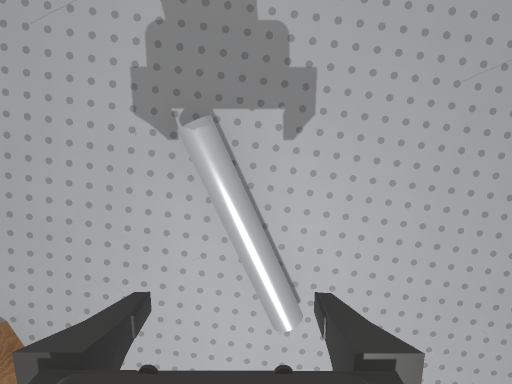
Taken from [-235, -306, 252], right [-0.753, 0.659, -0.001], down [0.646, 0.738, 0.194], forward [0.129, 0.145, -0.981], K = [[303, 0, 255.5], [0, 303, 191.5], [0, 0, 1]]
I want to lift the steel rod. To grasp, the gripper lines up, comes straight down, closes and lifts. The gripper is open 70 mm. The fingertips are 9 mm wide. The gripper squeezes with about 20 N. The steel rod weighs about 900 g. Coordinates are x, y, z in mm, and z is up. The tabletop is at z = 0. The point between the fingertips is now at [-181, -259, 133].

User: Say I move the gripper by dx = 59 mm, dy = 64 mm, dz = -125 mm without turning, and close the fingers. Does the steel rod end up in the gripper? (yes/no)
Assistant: no
